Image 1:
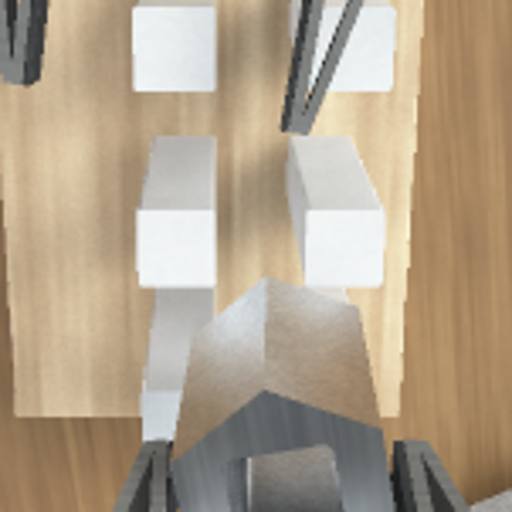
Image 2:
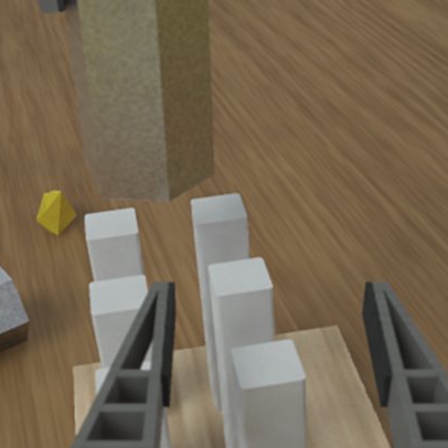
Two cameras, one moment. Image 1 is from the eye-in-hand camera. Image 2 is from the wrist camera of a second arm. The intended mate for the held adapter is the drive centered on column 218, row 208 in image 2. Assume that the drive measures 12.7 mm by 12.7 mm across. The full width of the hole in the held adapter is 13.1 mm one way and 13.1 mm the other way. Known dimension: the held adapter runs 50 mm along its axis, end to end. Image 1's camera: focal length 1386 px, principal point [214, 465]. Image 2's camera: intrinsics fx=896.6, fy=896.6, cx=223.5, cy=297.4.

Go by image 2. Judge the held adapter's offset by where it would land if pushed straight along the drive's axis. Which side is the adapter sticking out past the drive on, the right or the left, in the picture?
left
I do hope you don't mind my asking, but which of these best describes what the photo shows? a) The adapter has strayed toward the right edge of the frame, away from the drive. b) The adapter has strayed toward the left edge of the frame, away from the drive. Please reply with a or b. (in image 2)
b
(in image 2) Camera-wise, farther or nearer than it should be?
Nearer
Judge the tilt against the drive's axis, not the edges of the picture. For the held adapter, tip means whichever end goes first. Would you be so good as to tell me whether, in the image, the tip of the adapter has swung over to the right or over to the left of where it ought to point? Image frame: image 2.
It has swung 2° over to the left.
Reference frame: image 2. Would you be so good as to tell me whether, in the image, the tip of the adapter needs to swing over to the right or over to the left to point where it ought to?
It needs to swing 2° over to the right.
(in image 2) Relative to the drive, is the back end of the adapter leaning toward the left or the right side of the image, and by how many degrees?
Toward the right side, 2 degrees
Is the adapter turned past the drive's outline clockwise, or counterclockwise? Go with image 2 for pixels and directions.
counterclockwise
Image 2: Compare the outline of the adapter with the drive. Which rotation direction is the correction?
Clockwise
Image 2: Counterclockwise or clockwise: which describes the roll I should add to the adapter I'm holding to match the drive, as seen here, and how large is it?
Clockwise, 11°.
